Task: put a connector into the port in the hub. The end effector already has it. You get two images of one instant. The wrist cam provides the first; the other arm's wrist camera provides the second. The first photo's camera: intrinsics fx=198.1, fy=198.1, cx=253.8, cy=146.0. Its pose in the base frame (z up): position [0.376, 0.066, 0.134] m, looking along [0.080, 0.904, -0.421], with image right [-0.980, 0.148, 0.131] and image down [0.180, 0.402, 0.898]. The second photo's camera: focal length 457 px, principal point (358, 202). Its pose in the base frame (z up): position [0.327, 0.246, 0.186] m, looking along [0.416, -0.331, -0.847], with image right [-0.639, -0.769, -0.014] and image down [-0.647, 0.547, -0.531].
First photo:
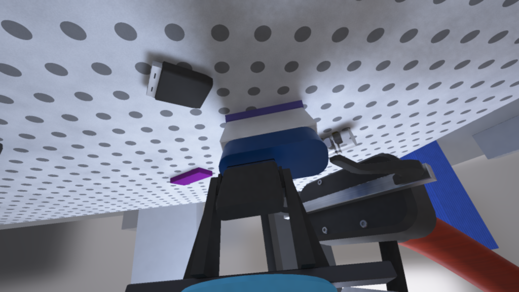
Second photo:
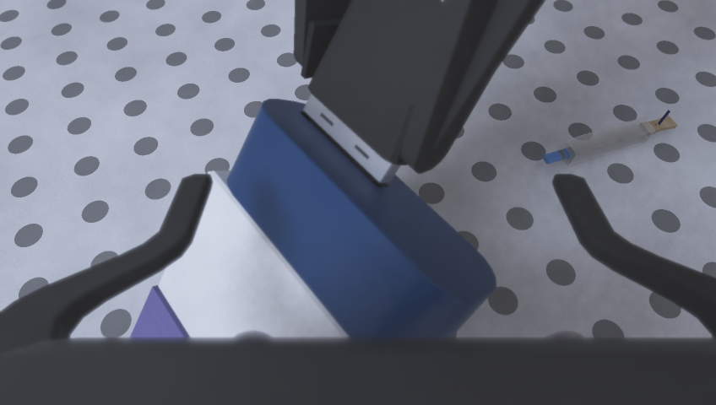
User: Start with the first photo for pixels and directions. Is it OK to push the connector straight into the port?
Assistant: Yes. It's lined up and straight, so guide it straight in.
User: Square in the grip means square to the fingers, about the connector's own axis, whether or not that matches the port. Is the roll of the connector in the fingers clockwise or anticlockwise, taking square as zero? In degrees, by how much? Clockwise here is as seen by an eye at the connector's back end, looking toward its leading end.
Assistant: anticlockwise, 3 deg
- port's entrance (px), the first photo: (251, 165)
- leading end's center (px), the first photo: (251, 166)
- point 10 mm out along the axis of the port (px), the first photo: (250, 173)
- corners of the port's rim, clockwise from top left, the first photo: (226, 166), (274, 158), (275, 165), (228, 173)
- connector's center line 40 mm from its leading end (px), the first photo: (249, 205)
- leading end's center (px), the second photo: (344, 144)
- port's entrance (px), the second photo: (342, 147)
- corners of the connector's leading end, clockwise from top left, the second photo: (301, 109), (313, 111), (390, 183), (380, 183)
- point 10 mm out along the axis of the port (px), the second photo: (360, 117)
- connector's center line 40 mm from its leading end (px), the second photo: (424, 8)
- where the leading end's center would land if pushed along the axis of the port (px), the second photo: (342, 147)
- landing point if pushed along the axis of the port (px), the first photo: (251, 165)
